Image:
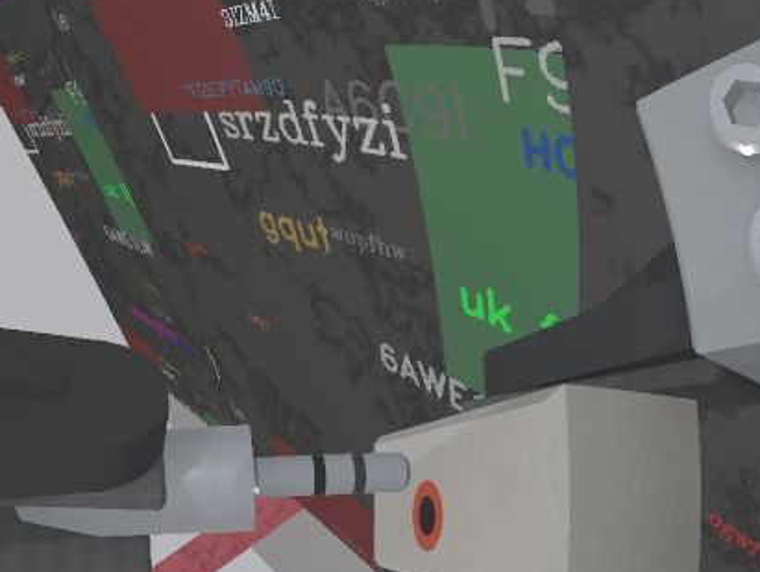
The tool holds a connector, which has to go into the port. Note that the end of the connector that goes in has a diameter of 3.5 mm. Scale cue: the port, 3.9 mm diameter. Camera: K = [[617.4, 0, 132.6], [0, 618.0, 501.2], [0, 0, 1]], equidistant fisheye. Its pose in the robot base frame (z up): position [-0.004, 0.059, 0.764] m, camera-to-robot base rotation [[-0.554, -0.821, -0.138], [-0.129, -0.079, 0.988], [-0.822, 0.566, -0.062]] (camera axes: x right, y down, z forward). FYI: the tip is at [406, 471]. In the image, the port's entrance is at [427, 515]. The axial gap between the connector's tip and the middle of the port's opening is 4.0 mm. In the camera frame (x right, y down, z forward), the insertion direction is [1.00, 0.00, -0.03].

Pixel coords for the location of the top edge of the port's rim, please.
[427, 495]
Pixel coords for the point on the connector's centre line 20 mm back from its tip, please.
[182, 480]
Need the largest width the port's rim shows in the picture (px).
40 px
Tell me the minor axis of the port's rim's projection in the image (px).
17 px
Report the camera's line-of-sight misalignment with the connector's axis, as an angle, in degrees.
73 degrees
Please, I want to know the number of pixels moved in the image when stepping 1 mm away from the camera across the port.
4.4
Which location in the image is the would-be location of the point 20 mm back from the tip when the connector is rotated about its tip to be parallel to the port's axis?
[182, 469]
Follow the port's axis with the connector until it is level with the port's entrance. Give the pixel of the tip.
[445, 472]
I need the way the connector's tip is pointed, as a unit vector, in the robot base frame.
[-0.49, -0.27, -0.83]
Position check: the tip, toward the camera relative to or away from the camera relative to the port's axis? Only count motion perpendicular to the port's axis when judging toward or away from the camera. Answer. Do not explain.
toward
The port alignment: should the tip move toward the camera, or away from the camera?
away
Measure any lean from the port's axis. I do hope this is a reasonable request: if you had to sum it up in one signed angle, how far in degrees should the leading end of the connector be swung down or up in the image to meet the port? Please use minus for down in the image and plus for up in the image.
-2°
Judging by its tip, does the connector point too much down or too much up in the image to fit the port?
up
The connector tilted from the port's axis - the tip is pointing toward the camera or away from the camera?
toward
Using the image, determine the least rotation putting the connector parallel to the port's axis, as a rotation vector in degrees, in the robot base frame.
[5, 3, -4]
